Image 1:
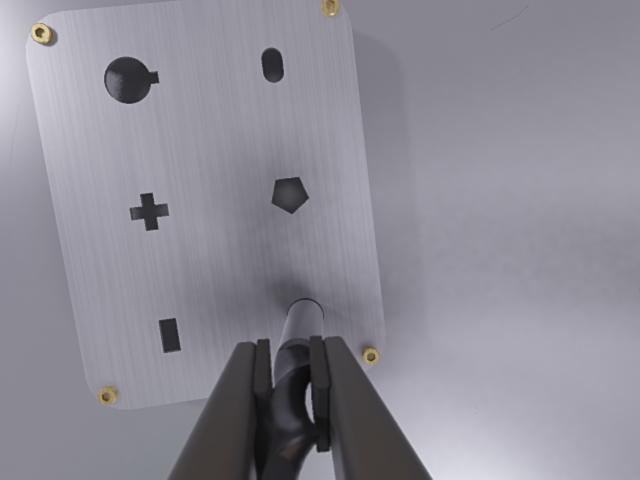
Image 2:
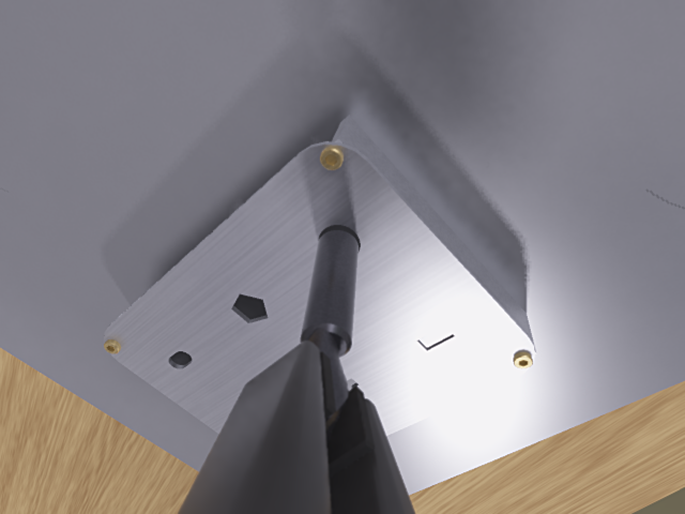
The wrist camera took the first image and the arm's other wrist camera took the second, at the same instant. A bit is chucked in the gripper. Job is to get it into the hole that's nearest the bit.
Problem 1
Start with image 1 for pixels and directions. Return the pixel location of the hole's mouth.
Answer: [305, 316]
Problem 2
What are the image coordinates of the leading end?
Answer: [305, 316]
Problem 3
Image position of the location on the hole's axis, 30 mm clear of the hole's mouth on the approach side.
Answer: [311, 349]
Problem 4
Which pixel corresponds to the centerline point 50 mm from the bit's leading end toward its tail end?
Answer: [293, 394]
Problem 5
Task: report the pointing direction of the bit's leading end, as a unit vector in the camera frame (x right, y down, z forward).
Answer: [0.01, -0.13, 0.99]
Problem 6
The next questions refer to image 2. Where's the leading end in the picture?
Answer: [338, 245]
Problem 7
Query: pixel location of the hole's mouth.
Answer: [339, 243]
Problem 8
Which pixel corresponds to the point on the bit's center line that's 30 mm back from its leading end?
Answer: [327, 329]
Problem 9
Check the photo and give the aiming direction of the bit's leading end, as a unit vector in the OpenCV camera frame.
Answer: [0.07, -0.60, 0.80]
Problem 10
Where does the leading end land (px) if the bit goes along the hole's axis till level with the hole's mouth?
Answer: [338, 243]
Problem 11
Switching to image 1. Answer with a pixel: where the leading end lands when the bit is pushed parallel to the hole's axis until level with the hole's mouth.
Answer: [305, 315]
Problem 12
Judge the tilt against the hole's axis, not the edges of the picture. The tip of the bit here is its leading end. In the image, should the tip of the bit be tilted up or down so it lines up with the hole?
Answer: down
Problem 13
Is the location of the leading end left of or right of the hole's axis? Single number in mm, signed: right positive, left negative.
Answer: 0.0
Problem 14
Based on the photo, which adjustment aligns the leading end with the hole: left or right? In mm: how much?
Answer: 0.0 mm
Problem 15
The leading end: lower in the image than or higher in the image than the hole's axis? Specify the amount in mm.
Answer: higher, 0.2 mm
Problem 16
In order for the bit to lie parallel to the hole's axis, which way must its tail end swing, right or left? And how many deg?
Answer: right, 5°
